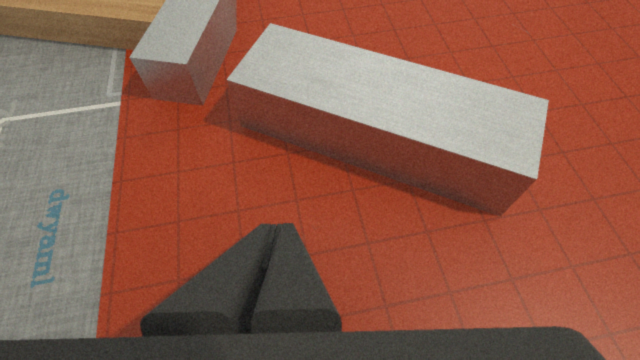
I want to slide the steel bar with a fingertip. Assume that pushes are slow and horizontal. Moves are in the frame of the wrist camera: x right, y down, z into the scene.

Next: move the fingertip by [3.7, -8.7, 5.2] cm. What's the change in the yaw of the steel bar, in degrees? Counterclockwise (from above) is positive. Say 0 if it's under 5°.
-48

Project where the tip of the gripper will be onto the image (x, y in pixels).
[358, 52]

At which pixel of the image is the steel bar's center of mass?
[378, 114]
